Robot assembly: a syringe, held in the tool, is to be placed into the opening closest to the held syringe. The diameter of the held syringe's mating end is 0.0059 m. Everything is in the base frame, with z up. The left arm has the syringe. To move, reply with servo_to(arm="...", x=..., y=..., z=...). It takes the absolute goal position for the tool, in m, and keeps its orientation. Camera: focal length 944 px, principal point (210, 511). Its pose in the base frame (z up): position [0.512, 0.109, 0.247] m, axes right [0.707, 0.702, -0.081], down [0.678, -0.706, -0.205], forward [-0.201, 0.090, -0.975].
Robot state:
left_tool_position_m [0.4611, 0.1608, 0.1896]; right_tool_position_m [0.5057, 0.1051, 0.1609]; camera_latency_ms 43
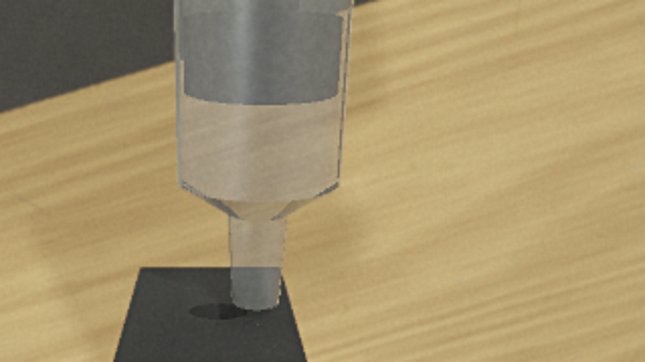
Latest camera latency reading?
43 ms
